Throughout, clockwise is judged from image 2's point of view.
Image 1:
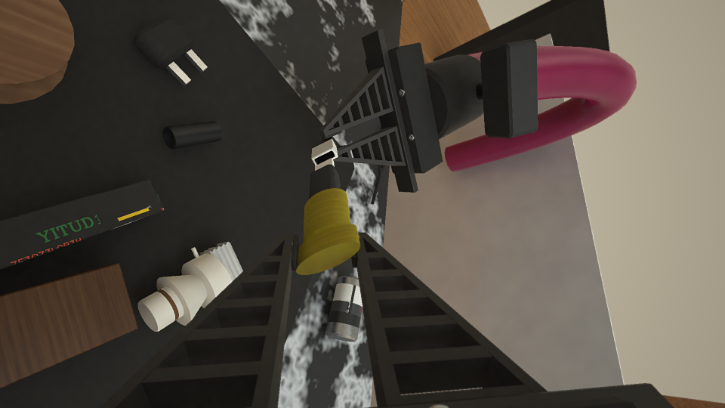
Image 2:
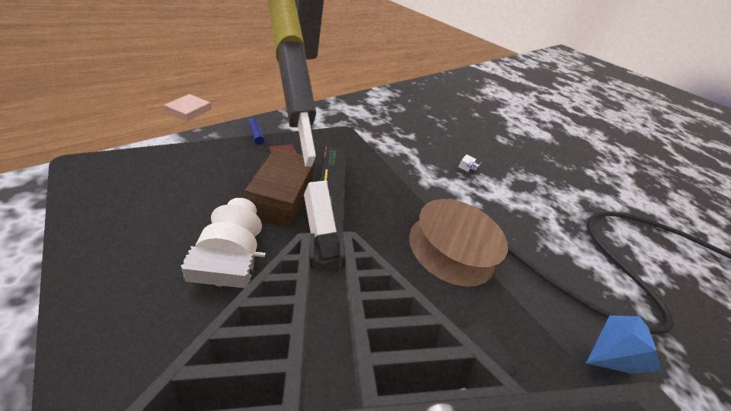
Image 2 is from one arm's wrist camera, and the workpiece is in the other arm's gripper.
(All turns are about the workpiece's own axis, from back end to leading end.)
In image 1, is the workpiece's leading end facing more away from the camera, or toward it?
away

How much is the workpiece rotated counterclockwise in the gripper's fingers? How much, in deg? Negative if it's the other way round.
-27

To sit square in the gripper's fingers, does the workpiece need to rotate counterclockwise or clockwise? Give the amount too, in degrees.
counterclockwise, 27°
